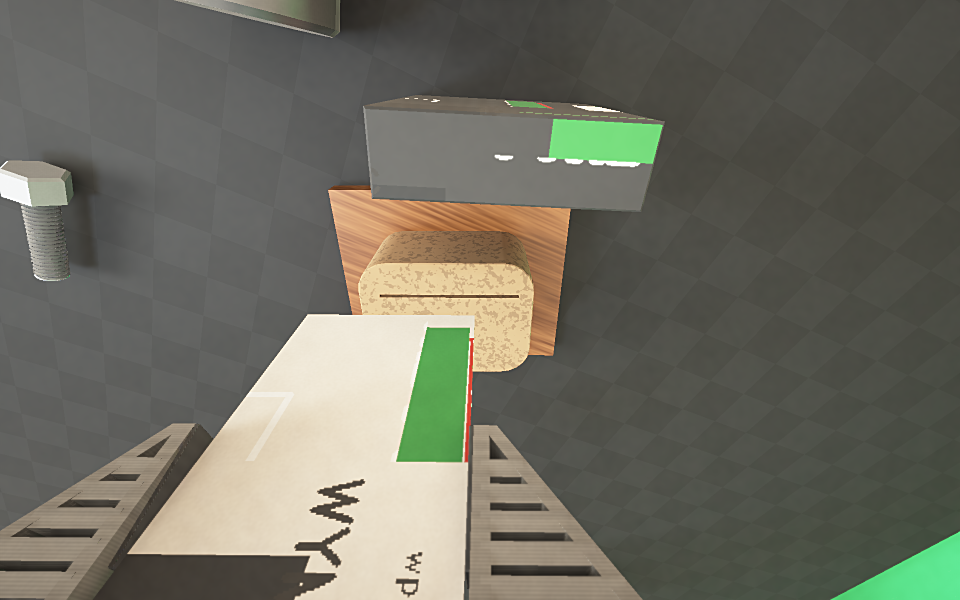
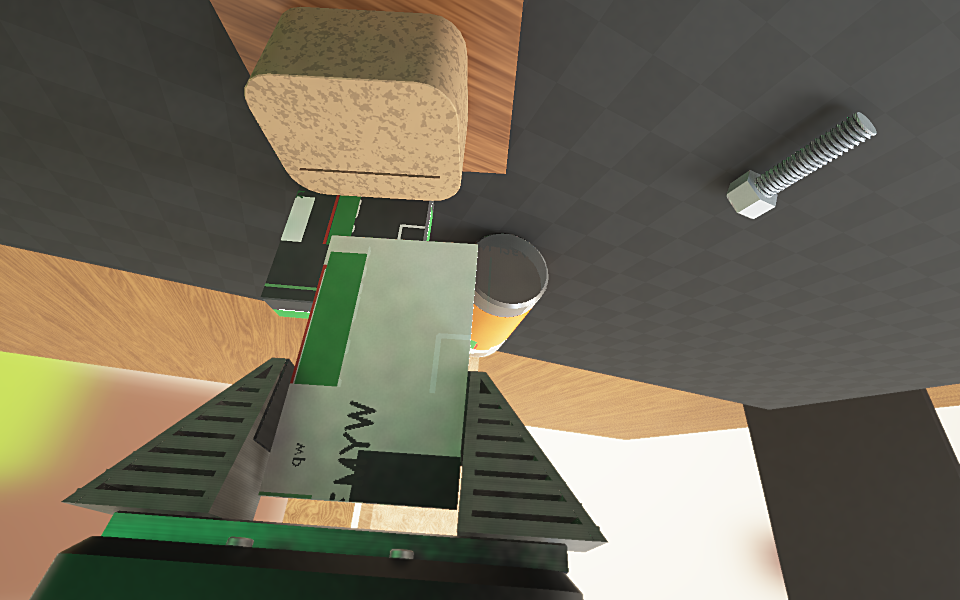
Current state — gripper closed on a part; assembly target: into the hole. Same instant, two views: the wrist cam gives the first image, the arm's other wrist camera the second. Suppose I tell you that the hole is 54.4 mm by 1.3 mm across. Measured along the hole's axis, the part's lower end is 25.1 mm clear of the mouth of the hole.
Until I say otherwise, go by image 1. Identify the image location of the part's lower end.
[391, 315]

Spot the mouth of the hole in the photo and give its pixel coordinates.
[449, 296]

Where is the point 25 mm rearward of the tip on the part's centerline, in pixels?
[371, 365]

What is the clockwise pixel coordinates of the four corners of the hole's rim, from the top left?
[381, 294], [516, 295], [516, 298], [382, 297]

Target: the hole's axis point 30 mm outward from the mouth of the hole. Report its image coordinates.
[441, 341]

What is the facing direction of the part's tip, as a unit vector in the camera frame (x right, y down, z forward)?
[0.01, -0.50, 0.87]

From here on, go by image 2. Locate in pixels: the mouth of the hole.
[369, 173]

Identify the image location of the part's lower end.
[405, 240]

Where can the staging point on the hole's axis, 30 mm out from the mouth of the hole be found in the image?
[352, 237]

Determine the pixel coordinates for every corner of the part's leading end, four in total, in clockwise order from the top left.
[335, 235], [474, 243], [474, 245], [336, 236]

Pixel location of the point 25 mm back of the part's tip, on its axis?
[394, 300]

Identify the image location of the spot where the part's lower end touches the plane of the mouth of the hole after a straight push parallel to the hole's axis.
[414, 188]

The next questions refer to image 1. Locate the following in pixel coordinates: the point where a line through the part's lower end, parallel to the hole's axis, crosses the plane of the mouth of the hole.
[405, 280]

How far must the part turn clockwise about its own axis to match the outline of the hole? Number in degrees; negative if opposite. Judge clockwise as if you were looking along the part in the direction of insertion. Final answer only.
0

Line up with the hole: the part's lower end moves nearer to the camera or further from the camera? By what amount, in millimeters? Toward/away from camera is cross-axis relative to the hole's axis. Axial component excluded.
1.5 mm further

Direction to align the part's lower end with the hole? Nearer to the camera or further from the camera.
further

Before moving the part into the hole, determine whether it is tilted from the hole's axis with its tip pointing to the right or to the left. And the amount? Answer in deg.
0 deg

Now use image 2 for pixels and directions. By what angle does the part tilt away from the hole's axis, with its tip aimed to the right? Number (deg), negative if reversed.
0
